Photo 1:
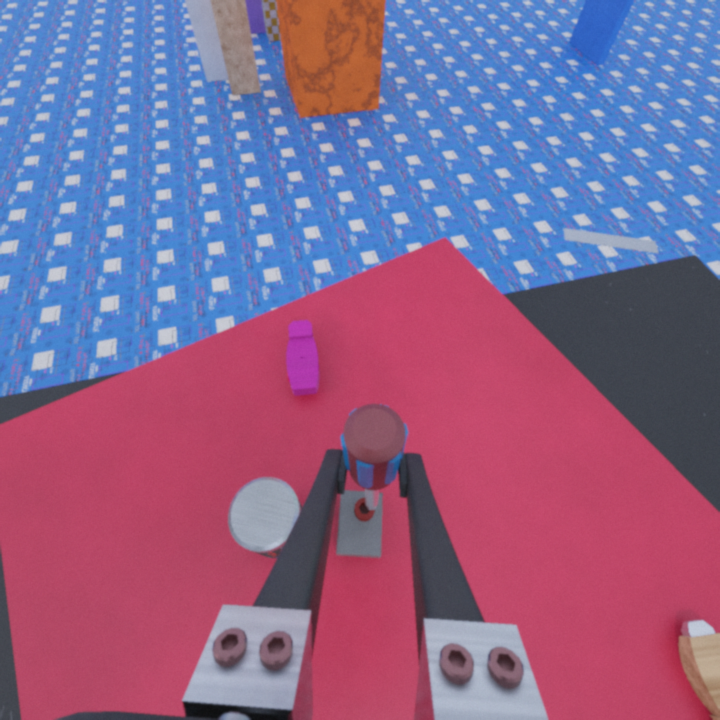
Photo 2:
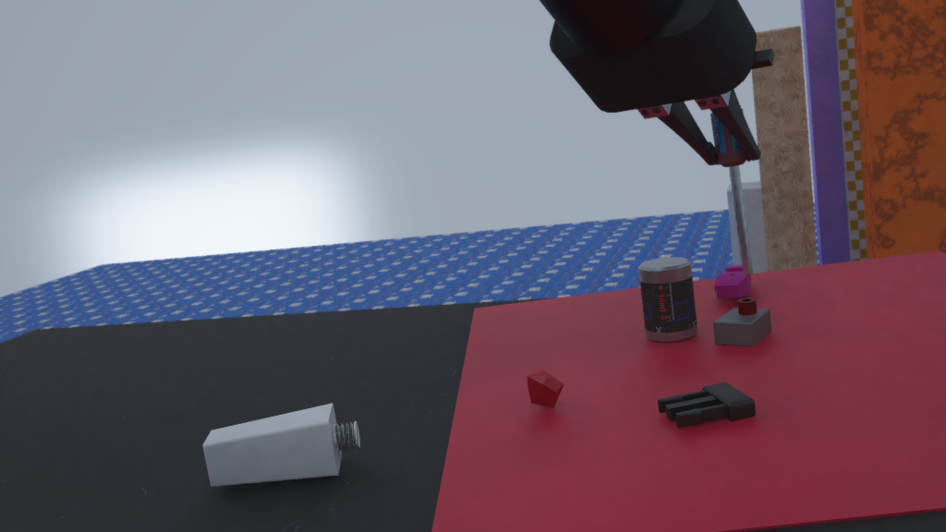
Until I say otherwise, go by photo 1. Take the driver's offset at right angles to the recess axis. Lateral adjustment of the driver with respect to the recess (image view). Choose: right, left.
Left
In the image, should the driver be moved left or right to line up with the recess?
Left
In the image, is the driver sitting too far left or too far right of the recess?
Right
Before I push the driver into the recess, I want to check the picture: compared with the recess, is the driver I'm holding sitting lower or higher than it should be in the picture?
lower
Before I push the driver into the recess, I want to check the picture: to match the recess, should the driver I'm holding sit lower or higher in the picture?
higher
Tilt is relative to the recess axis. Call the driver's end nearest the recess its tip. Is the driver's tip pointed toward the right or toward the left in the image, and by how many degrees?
Toward the right, 3°
